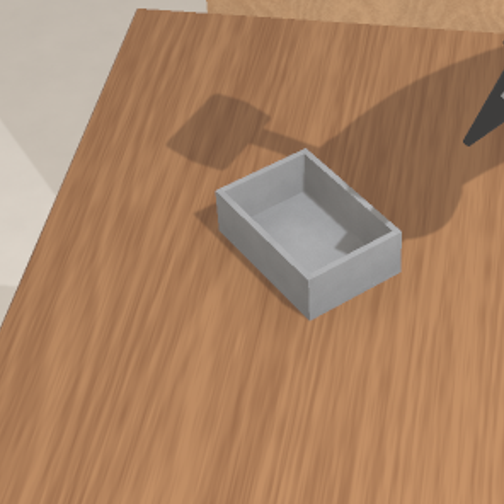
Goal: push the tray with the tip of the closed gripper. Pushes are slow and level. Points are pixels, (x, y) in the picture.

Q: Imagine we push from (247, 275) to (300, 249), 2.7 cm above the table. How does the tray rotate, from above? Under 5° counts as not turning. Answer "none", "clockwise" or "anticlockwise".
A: anticlockwise
